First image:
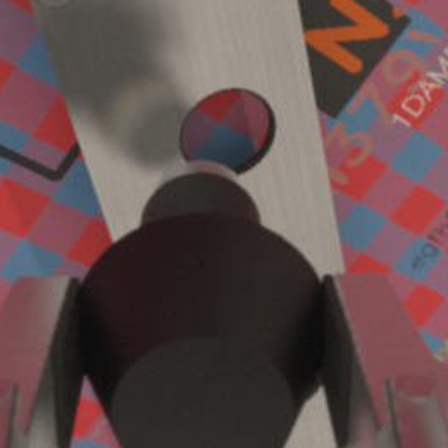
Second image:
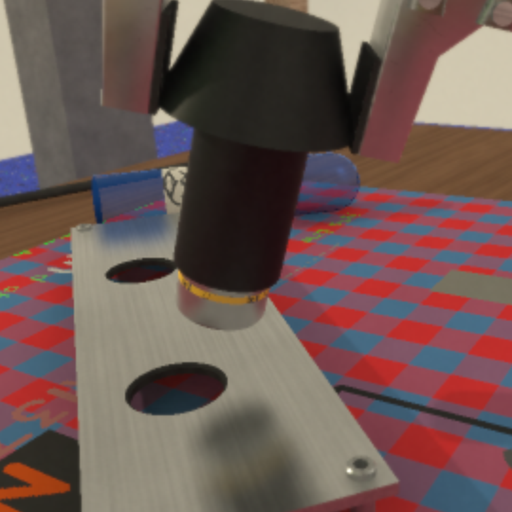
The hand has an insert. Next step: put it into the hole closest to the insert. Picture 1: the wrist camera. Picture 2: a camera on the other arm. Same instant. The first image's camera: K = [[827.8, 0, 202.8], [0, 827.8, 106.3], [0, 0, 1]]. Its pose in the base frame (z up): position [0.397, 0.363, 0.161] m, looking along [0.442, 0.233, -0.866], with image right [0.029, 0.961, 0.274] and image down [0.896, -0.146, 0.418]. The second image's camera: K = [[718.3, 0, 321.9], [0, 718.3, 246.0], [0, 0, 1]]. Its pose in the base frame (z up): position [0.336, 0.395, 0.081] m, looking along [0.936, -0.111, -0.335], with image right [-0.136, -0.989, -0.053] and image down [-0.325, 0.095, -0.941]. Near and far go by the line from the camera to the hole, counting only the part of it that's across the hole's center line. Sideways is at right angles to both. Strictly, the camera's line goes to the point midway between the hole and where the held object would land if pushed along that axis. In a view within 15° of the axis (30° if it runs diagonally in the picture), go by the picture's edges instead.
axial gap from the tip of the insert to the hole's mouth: 16.7 mm
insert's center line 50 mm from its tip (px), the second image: [257, 108]
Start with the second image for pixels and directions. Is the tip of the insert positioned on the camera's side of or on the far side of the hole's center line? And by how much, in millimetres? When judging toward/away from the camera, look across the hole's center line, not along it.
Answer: far side, 6.1 mm
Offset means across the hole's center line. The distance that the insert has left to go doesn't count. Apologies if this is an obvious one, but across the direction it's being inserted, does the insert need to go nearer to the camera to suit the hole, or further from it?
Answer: nearer
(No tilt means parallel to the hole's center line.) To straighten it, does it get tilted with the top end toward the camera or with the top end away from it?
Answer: Top away
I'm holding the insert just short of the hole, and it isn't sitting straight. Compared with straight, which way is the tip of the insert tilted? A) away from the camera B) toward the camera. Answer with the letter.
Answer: A
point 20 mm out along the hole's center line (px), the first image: [255, 175]
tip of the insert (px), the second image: [219, 306]
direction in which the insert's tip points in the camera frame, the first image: [-0.01, -0.32, 0.95]
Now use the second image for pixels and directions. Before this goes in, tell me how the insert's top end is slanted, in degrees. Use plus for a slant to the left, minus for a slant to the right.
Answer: -14.4°
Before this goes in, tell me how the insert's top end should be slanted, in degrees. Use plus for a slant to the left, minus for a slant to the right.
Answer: +14.4°
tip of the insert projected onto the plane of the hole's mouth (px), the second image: [226, 367]
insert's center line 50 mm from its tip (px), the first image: [201, 334]
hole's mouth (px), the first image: [228, 134]
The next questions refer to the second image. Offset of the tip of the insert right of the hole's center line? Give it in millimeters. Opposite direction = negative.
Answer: 12.4
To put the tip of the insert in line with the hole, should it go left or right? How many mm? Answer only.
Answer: left, 12.4 mm
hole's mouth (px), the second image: [176, 387]
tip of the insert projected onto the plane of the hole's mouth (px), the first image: [181, 168]
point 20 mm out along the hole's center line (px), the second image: [166, 311]
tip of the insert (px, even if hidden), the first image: [200, 204]
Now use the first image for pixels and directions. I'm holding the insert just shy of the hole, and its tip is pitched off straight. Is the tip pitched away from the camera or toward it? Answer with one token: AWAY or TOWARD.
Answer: AWAY
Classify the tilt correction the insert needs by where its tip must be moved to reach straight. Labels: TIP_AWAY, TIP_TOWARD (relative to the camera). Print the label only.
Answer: TIP_TOWARD
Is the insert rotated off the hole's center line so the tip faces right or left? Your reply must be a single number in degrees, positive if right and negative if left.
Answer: 10.4
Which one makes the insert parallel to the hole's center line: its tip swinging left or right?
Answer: left
